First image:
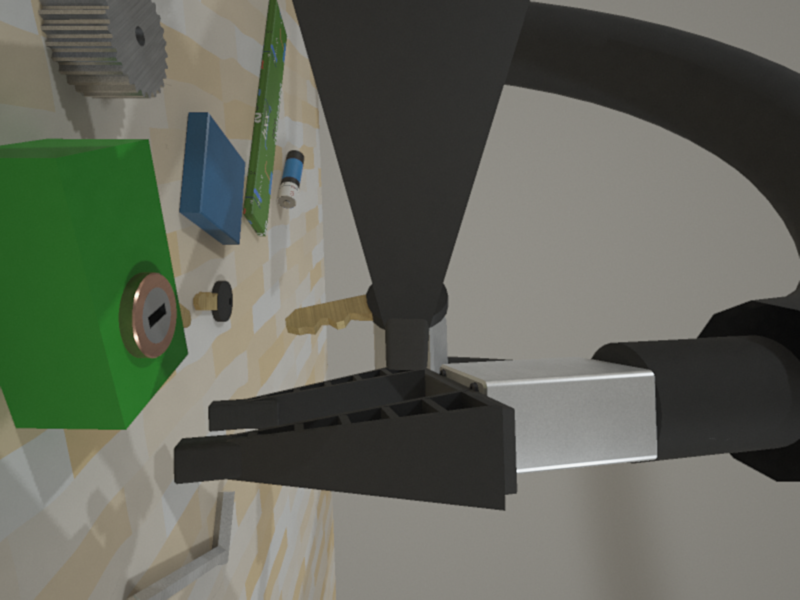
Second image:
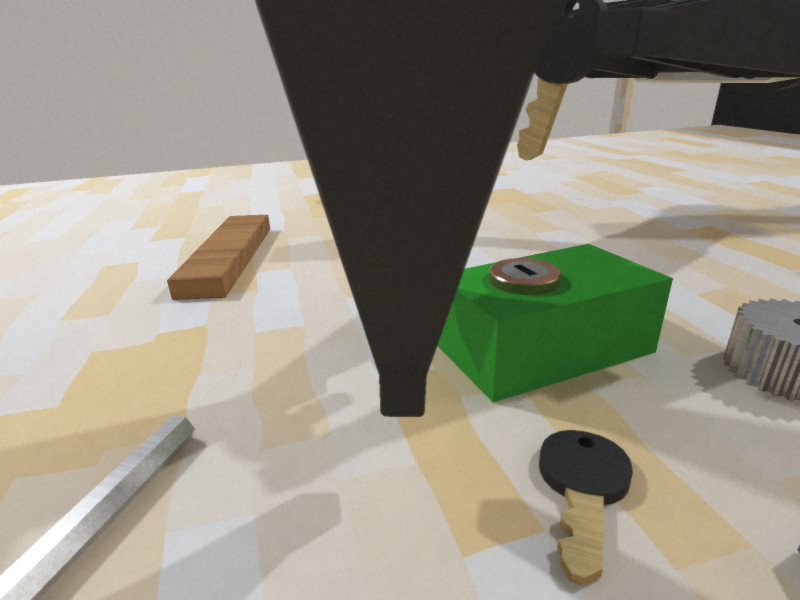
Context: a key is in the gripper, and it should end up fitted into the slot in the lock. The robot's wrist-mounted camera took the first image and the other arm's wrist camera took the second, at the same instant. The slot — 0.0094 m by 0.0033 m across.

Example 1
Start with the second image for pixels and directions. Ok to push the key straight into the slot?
Not yet. Tilt the key's back end 14° left and 6° away from the camera, pivoting on its tip. Twist it 17° clockwise, as seen from its back end. Shift the key 2.7 mm right and 1.7 mm toward the camera. Then guide it straight in.
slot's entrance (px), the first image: (157, 315)
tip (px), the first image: (286, 325)
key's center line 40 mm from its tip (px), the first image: (435, 293)
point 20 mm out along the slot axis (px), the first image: (232, 316)
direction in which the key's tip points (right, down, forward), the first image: [-0.97, 0.21, -0.13]
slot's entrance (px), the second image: (525, 270)
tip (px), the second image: (525, 158)
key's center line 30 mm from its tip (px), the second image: (562, 47)
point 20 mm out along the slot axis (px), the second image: (530, 209)
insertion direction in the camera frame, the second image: [0.04, 0.90, 0.44]
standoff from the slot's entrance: 34.9 mm
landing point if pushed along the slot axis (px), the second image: (516, 267)
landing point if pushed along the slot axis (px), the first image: (152, 324)

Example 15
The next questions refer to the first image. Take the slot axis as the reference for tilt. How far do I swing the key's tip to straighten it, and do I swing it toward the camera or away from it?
8°, away from the camera

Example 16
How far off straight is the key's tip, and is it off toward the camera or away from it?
8°, toward the camera

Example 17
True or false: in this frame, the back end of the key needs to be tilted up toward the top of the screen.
False

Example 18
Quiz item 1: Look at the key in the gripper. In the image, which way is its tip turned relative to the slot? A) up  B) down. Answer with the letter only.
B
